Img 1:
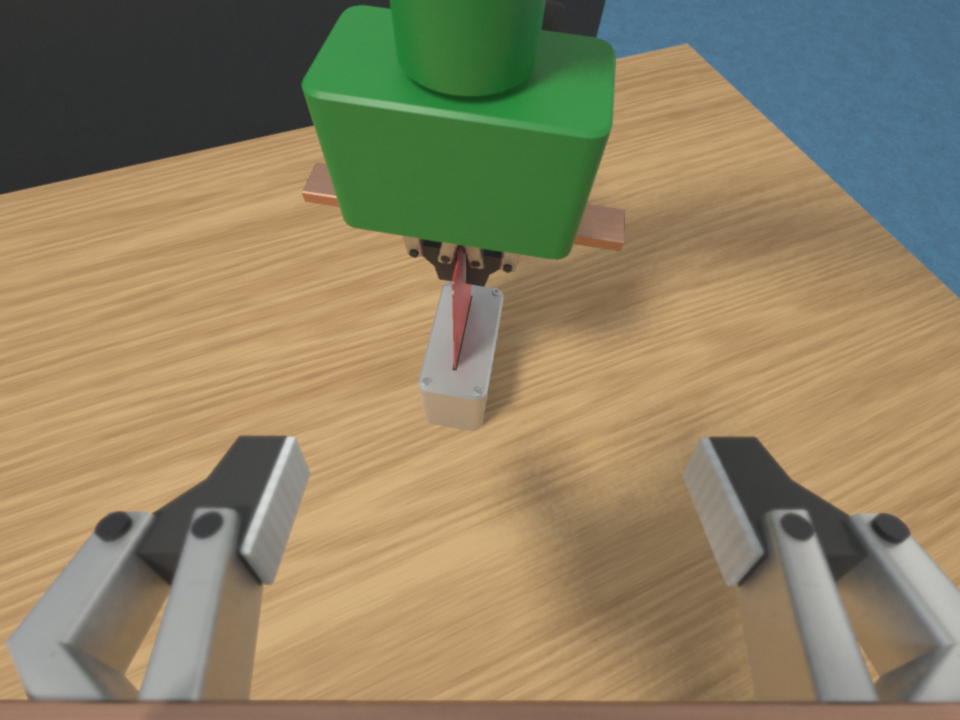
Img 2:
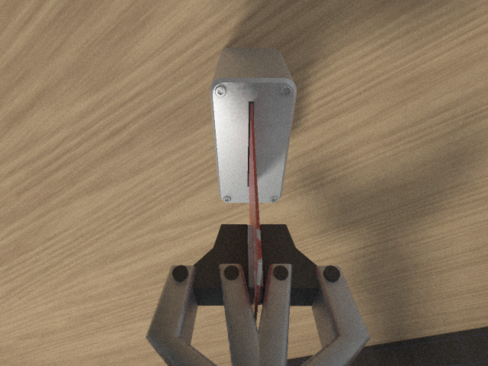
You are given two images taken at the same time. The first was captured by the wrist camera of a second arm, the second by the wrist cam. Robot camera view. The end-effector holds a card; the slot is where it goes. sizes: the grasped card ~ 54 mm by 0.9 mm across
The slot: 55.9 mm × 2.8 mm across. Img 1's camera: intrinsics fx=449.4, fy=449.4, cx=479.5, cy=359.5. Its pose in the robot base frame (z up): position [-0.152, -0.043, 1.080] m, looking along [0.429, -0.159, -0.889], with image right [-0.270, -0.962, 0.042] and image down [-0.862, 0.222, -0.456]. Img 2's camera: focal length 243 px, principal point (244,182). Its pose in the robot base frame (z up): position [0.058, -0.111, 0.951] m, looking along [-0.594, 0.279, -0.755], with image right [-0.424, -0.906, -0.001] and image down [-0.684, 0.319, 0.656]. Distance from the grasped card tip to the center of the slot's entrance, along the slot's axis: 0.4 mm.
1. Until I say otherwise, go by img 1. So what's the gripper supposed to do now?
It's lined up and straight, so push it straight in.

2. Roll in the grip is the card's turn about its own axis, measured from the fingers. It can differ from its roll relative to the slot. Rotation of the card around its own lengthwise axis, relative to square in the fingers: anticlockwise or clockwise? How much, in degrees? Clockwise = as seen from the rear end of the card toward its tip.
0°
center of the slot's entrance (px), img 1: (462,331)
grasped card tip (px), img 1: (462,330)
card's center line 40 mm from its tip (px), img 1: (463,293)
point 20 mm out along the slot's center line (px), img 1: (463,313)
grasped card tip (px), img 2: (250,150)
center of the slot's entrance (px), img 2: (250,149)
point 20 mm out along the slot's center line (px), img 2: (251,172)
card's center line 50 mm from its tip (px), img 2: (252,218)
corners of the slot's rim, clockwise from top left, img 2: (248,101), (254,101), (251,187), (247,186)
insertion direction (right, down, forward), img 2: [0.00, -0.66, 0.75]
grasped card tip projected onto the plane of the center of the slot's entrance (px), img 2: (250,149)
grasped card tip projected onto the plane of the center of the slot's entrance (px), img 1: (462,331)
